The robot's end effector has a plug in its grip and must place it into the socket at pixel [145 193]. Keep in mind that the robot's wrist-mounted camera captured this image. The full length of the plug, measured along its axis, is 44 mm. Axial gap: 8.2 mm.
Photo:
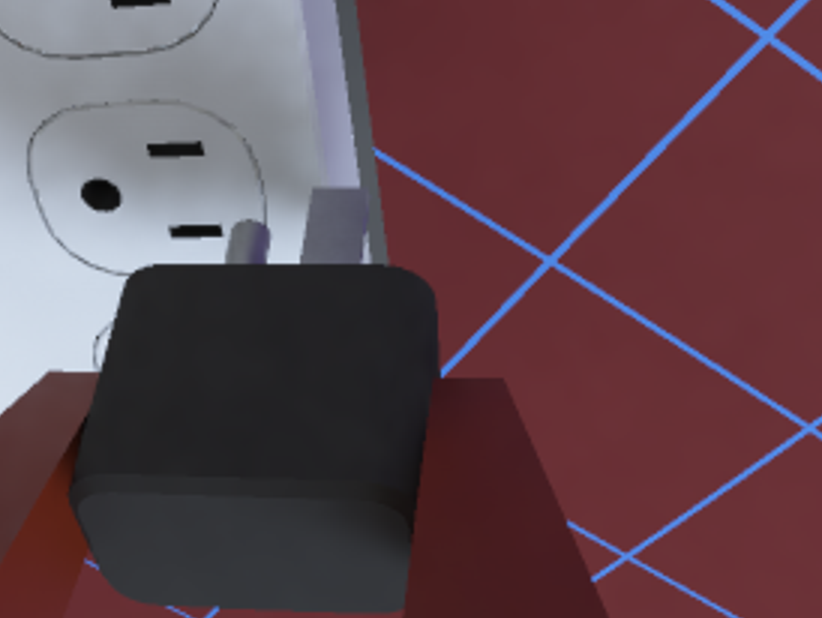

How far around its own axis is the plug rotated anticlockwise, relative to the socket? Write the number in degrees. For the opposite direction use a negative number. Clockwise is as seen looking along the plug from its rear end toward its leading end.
-3
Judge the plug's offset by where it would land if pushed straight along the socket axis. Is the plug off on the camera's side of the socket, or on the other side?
the camera's side
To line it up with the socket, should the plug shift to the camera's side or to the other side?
the other side
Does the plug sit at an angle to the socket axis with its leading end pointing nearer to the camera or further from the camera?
nearer
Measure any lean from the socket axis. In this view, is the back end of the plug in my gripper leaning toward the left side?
No
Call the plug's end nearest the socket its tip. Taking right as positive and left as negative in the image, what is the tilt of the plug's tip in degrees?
-2°
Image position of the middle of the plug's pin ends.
(302, 231)
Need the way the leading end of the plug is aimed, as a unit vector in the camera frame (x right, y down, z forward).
[0.03, -0.77, 0.64]
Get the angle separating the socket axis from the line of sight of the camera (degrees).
41
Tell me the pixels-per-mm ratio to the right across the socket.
8.1
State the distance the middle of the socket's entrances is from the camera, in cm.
16.2 cm
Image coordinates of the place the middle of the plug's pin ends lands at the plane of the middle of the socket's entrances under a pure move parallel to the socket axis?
(311, 187)
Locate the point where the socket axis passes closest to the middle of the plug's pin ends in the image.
(130, 236)
